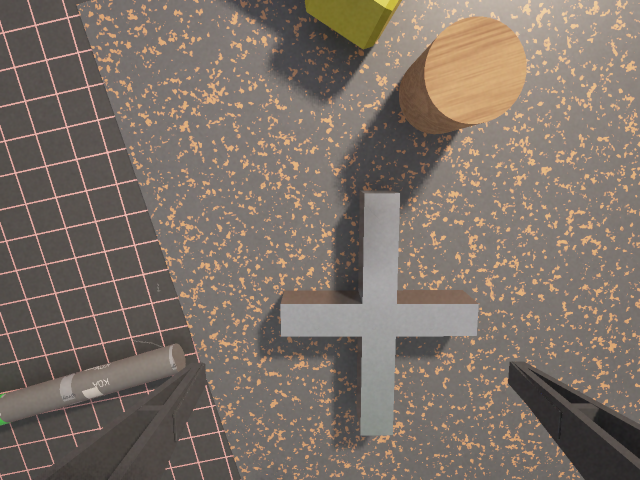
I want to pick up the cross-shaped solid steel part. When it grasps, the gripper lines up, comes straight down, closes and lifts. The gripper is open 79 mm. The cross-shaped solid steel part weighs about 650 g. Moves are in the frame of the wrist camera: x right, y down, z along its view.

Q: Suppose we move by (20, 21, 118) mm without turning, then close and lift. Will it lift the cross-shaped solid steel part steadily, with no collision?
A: Yes.

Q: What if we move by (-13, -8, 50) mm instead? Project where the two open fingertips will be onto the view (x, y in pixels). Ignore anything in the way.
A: (206, 311) and (415, 310)

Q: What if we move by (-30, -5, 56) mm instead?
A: (166, 316) and (368, 316)

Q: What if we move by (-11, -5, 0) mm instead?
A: (162, 356) and (465, 354)

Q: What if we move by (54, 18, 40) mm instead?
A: (389, 390) and (612, 389)
